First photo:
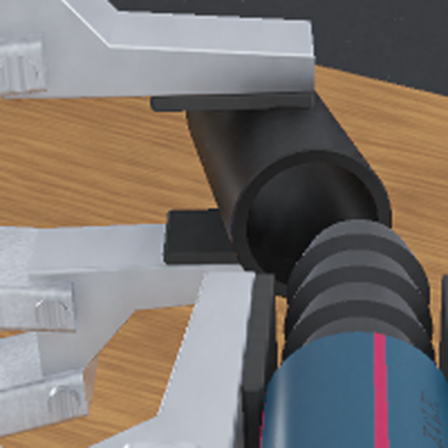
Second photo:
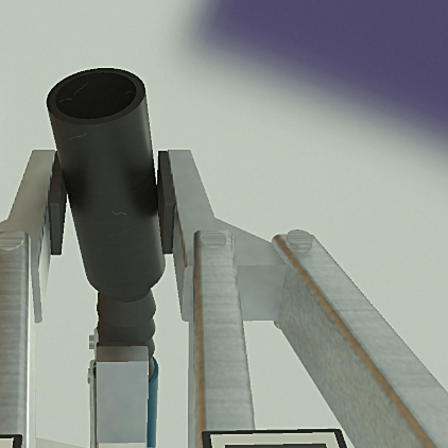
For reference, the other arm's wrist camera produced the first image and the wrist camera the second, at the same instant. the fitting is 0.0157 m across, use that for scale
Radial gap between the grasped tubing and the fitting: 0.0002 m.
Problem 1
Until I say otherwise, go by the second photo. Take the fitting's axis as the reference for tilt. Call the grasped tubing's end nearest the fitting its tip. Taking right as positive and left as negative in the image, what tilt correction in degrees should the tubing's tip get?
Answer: -6.9°

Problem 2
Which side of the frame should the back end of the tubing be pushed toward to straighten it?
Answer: Right

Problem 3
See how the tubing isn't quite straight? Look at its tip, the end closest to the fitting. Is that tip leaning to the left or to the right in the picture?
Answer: Right

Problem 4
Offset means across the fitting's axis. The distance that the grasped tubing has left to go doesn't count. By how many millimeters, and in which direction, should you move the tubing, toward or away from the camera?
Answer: 5 mm away from the camera

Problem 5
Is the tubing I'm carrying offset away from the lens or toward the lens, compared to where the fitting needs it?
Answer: It's offset toward the lens.

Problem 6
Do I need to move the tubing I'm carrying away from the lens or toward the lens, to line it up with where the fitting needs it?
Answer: I need to move it away from the lens.

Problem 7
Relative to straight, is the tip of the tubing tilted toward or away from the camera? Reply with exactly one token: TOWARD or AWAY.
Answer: AWAY

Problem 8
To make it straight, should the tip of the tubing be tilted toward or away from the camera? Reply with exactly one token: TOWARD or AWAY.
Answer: TOWARD

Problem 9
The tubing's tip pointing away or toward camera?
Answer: away
